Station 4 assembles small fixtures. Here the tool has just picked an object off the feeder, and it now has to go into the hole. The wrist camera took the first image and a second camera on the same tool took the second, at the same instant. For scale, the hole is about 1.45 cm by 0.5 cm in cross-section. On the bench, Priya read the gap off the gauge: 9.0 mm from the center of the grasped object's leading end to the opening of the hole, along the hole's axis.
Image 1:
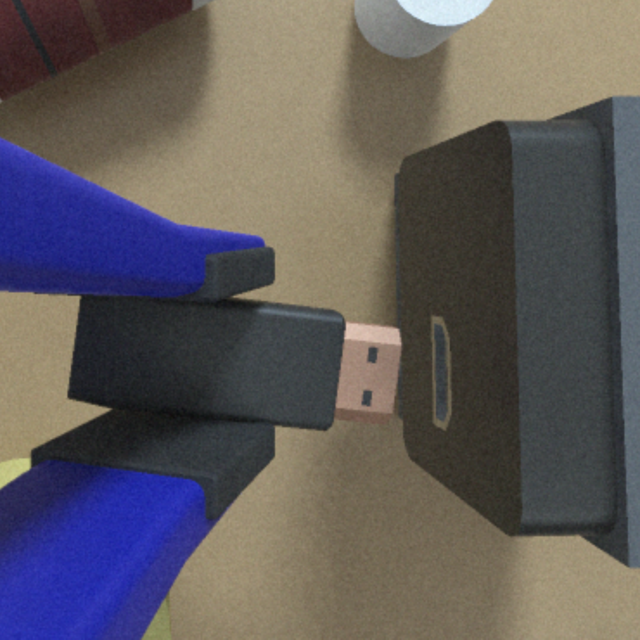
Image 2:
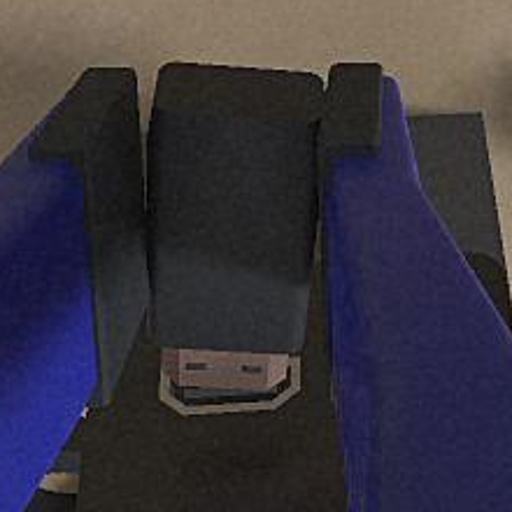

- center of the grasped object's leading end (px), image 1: (392, 376)
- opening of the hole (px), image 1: (441, 372)
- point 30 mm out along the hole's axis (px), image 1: (245, 374)
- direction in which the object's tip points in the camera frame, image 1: [0.99, 0.13, 0.10]
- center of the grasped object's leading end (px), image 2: (224, 372)
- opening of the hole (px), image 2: (229, 386)
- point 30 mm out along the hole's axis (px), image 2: (203, 216)
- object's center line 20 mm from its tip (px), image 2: (230, 264)
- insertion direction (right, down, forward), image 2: [0.01, 0.76, 0.65]
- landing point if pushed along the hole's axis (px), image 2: (231, 419)
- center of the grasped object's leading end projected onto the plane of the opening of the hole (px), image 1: (453, 375)
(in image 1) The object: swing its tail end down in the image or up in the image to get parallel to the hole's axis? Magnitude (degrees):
7 degrees down
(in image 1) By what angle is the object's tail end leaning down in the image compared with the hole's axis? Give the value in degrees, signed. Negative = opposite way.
-7
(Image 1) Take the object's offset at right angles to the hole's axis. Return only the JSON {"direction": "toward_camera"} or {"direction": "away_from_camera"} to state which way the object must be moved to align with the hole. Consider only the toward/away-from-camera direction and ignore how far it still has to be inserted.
{"direction": "away_from_camera"}
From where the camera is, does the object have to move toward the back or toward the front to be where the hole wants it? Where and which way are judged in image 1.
back
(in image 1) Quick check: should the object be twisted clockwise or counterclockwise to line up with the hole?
counterclockwise
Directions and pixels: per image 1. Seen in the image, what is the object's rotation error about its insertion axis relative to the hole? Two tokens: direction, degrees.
clockwise 3
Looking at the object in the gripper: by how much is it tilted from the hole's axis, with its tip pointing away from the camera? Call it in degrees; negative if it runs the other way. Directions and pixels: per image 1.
5
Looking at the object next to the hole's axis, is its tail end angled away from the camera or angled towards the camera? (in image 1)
towards
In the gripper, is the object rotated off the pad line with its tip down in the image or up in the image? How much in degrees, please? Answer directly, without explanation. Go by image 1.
8 degrees down
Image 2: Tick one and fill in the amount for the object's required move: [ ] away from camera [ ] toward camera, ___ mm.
Away from camera, 4.7 mm
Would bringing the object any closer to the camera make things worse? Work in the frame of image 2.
Yes
